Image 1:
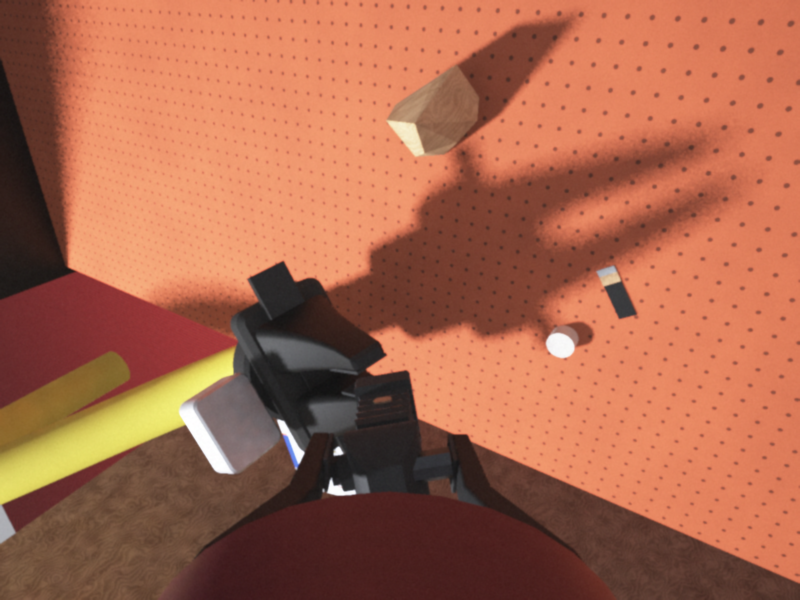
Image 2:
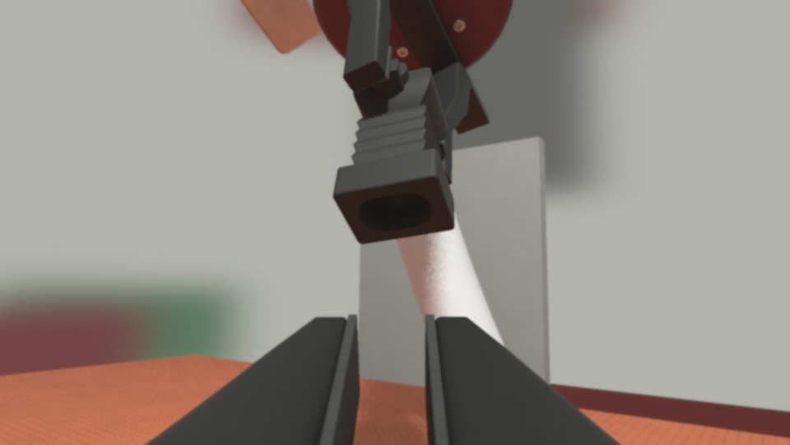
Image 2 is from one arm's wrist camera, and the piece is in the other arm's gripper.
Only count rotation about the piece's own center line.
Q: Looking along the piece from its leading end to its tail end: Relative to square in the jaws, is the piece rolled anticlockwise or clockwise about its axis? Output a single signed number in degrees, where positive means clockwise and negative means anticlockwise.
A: +11

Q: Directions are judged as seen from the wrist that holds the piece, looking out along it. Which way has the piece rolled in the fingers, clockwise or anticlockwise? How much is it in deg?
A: 11° anticlockwise

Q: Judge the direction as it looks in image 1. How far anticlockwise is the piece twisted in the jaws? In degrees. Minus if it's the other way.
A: +11

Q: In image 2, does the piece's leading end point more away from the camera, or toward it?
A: toward
